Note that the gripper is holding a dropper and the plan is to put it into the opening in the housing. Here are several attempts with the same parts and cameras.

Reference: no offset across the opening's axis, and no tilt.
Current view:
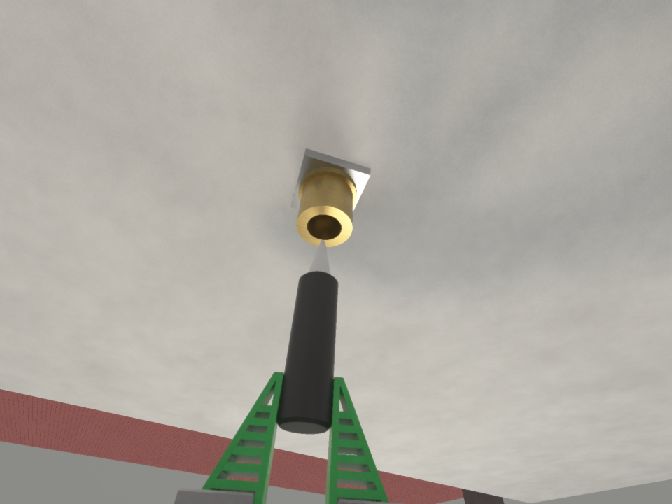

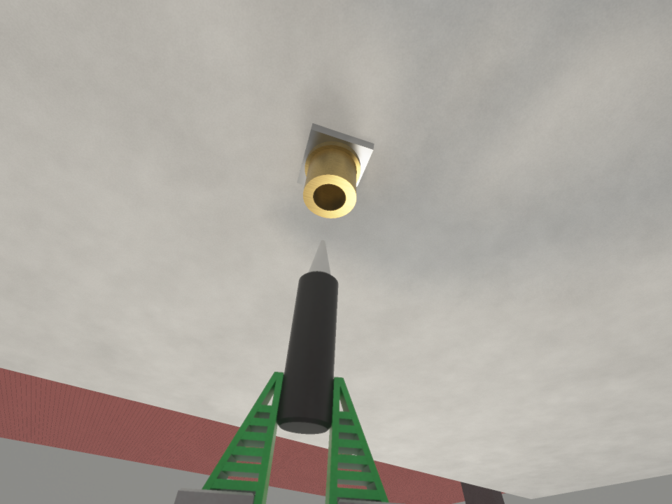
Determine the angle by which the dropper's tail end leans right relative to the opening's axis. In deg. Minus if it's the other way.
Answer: 1
